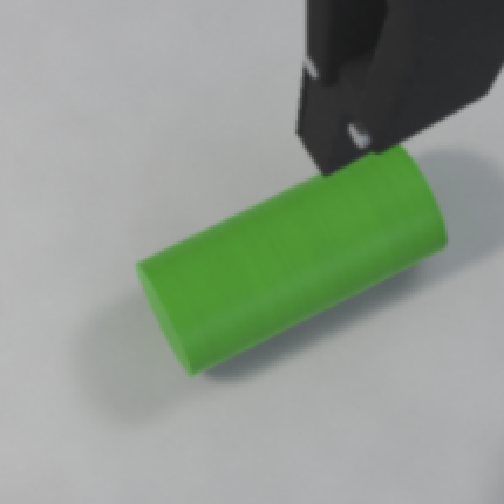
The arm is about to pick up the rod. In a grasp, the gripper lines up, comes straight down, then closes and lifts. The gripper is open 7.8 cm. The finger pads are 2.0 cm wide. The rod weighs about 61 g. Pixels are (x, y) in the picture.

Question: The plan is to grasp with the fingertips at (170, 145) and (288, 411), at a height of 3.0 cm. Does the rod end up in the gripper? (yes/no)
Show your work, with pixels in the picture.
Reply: Way in: clear.
The fingers overlap it by 0.3 cm from their tips.
They meet a corner or a slope.
That's too steep for friction to hold.
Answer: no
